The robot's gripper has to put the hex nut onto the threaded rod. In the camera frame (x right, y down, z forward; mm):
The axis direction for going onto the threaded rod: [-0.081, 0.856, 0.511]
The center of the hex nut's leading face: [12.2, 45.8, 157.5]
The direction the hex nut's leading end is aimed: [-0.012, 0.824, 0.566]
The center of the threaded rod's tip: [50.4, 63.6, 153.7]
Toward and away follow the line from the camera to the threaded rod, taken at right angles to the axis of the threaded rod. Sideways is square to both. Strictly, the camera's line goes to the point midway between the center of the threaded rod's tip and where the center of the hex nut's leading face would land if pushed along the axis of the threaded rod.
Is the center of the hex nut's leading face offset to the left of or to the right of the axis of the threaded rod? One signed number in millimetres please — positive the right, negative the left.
-41
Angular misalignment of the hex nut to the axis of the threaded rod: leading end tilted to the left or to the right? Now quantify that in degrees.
Right, 2.4°
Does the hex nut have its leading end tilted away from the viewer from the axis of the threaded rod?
Yes
